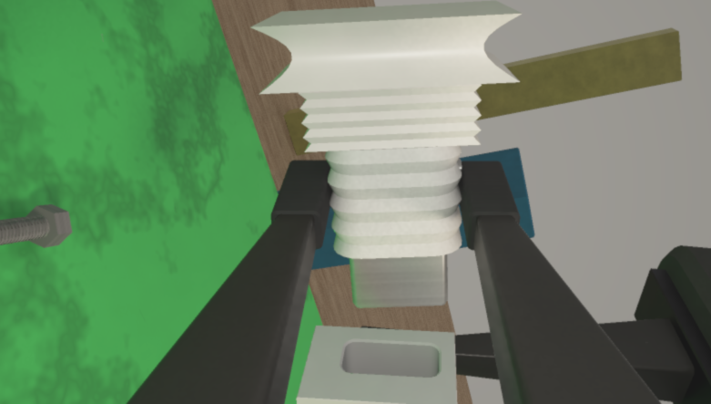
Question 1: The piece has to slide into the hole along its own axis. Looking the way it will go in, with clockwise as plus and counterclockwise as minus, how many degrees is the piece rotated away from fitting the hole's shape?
-3°

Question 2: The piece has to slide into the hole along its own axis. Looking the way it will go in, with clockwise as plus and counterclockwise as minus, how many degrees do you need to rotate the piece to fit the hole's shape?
+3°

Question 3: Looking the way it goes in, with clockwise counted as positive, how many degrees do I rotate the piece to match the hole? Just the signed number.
+3

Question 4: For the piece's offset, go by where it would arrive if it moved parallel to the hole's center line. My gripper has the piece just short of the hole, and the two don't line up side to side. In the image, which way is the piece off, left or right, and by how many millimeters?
Right, 2.3 mm

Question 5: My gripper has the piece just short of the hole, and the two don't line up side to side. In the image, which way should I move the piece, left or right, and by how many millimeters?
Left, 2.3 mm

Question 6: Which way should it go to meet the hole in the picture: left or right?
Left

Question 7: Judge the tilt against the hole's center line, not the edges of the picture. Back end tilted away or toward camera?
away

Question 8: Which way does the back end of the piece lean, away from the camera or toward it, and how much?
Away from the camera, 7 degrees.

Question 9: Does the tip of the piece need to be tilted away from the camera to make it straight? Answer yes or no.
yes

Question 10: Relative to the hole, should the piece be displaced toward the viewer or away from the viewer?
Away from the viewer

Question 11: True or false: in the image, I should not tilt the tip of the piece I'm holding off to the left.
False
